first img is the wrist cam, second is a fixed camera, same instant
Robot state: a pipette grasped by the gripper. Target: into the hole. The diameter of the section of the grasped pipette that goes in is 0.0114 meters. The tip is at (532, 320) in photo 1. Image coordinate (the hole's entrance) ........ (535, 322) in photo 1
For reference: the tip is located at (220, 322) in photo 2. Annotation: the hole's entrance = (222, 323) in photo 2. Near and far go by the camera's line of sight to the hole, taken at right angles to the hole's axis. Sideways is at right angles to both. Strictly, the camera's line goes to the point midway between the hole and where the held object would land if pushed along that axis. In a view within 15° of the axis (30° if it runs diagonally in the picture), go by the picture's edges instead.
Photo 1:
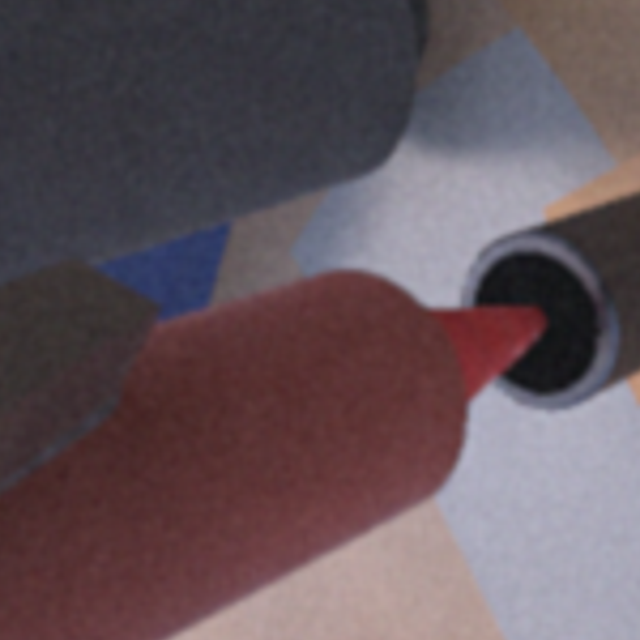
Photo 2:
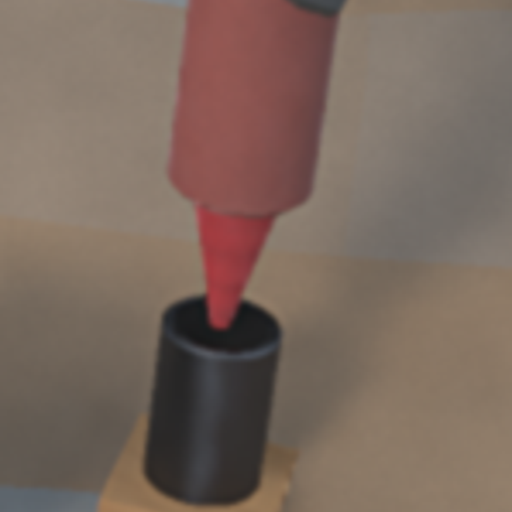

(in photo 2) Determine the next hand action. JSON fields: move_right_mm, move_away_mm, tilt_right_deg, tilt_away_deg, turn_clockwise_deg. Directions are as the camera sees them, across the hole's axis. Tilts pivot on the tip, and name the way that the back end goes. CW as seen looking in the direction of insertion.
{"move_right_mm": 0.3, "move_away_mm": 0.0, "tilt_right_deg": 0, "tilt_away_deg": 0, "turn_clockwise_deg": 0}

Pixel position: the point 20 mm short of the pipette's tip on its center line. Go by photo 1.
(362, 392)

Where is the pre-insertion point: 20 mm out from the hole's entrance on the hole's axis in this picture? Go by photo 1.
(366, 394)

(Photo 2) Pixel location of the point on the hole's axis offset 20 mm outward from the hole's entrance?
(242, 179)

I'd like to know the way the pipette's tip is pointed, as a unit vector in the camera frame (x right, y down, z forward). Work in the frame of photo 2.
[-0.09, 0.89, 0.45]

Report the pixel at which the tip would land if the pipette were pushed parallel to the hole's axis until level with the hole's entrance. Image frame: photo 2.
(220, 323)

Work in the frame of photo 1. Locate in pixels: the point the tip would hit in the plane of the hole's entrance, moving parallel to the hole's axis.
(533, 320)
